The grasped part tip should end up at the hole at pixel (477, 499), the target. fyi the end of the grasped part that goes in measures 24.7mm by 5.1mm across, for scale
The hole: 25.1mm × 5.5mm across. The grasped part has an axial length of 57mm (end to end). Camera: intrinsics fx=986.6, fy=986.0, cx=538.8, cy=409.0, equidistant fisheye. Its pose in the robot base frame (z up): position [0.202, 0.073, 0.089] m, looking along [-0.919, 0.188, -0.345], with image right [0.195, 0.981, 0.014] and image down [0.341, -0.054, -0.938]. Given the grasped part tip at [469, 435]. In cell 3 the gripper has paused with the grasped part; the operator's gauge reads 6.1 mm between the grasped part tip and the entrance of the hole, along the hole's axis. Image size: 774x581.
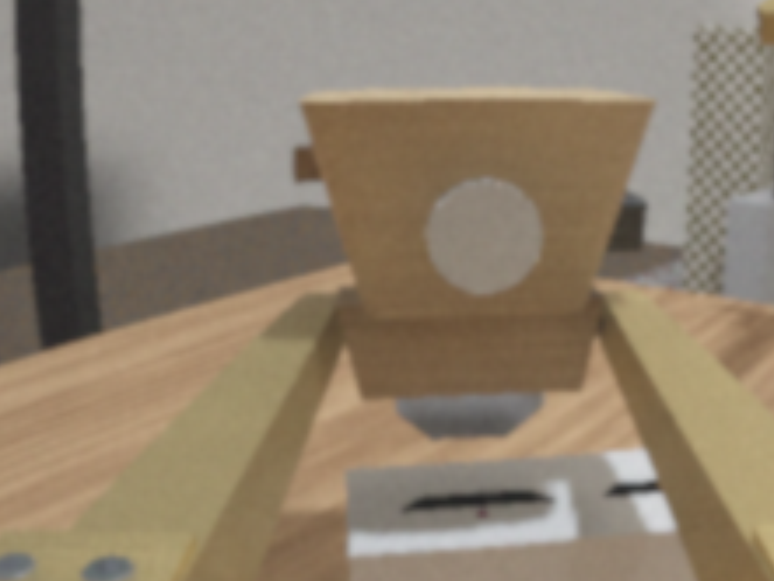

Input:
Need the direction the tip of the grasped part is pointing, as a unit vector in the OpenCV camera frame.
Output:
[-0.01, 0.94, 0.35]

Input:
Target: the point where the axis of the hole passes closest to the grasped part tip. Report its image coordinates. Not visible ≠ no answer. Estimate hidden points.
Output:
[477, 464]

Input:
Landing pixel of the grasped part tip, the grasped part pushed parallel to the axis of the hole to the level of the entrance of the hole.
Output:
[469, 469]

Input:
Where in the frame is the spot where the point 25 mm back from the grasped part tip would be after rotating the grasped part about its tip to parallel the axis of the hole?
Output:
[467, 291]

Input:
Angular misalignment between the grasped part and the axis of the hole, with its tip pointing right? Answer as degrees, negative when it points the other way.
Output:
0

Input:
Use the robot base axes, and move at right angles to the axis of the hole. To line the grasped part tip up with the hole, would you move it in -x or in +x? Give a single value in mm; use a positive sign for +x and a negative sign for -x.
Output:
12.3

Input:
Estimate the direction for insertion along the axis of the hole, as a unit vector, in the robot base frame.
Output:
[0.00, 0.00, -1.00]

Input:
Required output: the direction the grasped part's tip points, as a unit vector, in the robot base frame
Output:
[0.00, 0.00, -1.00]

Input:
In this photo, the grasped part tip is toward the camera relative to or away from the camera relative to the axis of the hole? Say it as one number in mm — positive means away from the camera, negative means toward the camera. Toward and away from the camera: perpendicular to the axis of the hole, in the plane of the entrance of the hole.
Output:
12.2

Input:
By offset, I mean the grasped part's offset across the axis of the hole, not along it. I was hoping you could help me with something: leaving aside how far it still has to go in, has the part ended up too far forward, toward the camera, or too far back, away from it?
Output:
back
